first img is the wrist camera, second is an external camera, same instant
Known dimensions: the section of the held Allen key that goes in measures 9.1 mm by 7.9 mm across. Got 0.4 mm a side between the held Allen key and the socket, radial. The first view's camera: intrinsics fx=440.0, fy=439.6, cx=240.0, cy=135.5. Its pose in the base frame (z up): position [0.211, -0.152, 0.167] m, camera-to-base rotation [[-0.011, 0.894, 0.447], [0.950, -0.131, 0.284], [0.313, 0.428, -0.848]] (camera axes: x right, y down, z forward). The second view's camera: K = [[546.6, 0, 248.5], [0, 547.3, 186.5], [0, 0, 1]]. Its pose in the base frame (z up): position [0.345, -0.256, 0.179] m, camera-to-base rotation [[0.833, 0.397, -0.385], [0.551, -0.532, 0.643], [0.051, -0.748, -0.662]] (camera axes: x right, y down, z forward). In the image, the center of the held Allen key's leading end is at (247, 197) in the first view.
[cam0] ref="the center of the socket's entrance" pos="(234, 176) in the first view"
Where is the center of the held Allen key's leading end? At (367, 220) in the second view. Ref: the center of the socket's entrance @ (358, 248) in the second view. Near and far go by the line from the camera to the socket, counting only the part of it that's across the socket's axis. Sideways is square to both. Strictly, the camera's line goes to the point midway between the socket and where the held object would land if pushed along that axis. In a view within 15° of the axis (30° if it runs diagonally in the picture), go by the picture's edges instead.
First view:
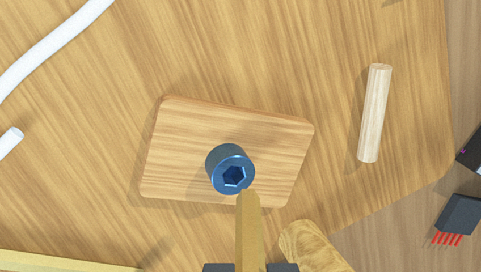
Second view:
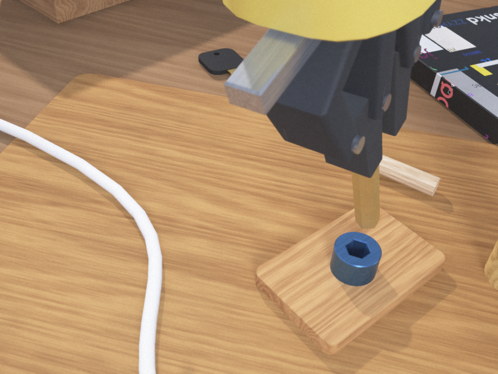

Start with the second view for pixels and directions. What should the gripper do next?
Tilt the held Allen key's back end 9° right and 17° away from the camera, pivoting on its leading end. Turn it 17° clockwise, as seen from its back end. Move the held Allen key 0.7 mm left and 0.6 mm toward the camera. Then slide it straight in.
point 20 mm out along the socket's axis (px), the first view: (250, 203)
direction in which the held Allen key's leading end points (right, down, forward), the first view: [0.00, -0.37, 0.93]
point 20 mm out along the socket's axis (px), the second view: (367, 212)
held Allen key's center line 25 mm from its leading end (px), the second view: (365, 182)
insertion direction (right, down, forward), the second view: [-0.05, 0.75, 0.66]
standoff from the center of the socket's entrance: 15.4 mm
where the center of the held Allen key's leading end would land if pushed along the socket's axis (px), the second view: (360, 247)
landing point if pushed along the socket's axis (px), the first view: (235, 177)

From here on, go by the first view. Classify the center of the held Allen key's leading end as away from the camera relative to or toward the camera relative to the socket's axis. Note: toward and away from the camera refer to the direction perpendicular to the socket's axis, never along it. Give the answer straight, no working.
away
